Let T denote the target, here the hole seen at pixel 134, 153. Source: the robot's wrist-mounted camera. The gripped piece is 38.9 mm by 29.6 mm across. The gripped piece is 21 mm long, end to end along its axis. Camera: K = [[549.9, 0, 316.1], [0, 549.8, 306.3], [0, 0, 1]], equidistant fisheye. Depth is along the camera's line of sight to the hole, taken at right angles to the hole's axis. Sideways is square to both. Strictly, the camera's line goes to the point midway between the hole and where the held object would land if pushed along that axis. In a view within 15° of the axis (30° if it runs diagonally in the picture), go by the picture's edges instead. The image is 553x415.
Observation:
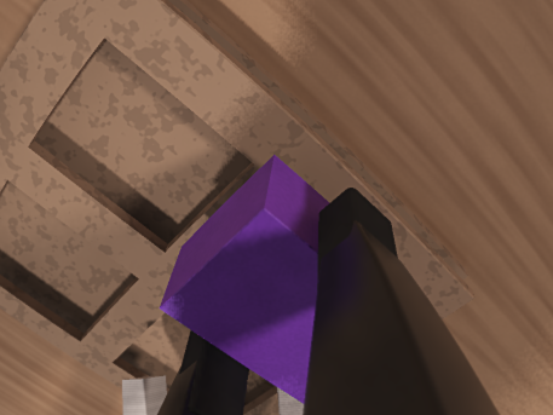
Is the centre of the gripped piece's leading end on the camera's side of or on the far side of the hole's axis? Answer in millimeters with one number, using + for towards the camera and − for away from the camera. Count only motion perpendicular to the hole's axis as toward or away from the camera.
-6.0
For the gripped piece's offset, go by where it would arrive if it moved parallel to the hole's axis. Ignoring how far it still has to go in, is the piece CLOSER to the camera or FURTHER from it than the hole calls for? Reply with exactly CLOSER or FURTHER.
FURTHER
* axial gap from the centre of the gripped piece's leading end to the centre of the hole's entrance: 10.4 mm
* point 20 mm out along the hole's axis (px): (104, 197)
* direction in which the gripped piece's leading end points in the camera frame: [0.01, -0.64, 0.77]
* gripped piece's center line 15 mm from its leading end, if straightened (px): (291, 303)
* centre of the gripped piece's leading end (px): (294, 258)
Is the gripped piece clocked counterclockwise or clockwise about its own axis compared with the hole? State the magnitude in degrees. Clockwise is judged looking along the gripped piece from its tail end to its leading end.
1.0° counterclockwise
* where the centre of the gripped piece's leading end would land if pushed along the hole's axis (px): (296, 232)
